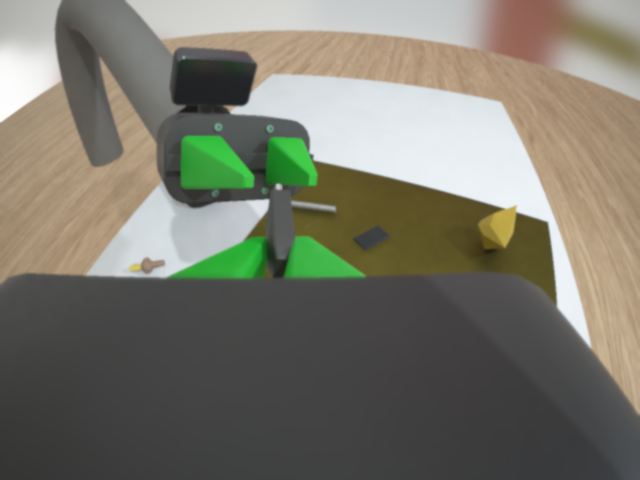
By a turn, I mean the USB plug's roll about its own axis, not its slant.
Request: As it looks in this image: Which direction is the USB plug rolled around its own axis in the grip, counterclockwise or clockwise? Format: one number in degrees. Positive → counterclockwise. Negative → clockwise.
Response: -13
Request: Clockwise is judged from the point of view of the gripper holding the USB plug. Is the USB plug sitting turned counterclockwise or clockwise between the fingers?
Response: clockwise
